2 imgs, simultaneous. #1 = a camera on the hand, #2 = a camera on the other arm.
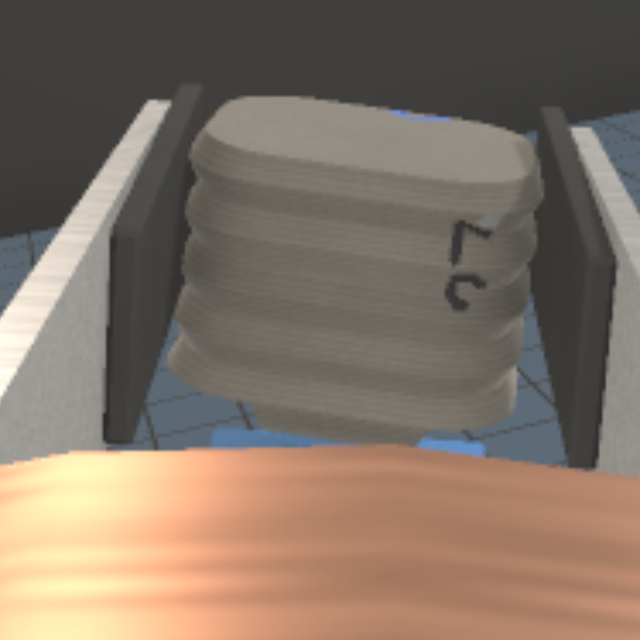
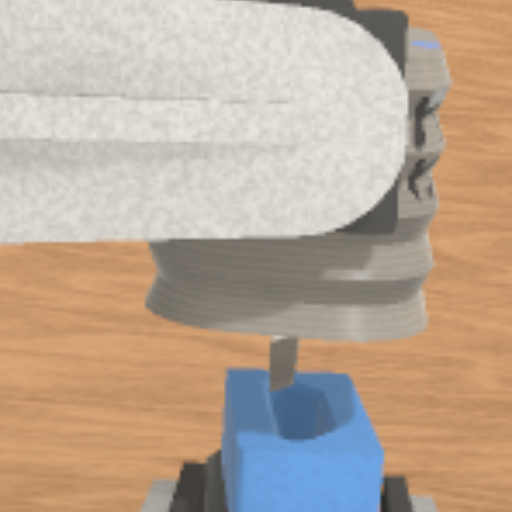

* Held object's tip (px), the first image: (337, 437)
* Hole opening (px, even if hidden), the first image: (347, 462)
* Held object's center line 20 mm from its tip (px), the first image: (360, 243)
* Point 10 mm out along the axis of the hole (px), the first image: (354, 367)
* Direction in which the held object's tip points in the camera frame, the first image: [-0.12, 0.98, 0.15]
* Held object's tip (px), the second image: (284, 368)
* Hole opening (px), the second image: (299, 407)
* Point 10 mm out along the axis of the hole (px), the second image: (306, 301)
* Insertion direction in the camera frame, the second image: [-0.08, 0.97, 0.23]
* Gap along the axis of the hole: 3 mm
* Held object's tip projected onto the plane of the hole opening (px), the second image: (282, 403)
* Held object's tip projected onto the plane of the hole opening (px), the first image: (335, 468)

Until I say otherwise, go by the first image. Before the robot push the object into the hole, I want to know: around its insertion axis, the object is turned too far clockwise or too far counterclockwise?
Too far clockwise

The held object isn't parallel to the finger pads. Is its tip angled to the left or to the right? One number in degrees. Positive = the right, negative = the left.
-3

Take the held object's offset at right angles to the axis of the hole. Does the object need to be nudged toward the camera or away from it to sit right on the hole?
Away from it
